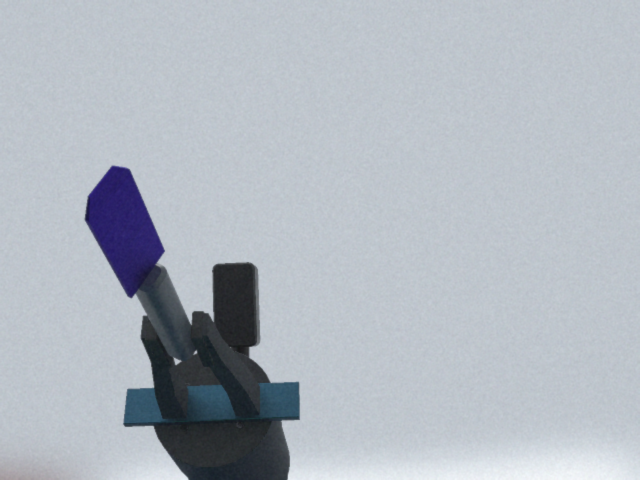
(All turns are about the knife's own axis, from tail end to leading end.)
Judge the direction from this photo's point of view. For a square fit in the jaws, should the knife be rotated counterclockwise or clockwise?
Counterclockwise
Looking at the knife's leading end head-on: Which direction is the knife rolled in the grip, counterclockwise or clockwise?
Clockwise
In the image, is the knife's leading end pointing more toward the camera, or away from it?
Toward
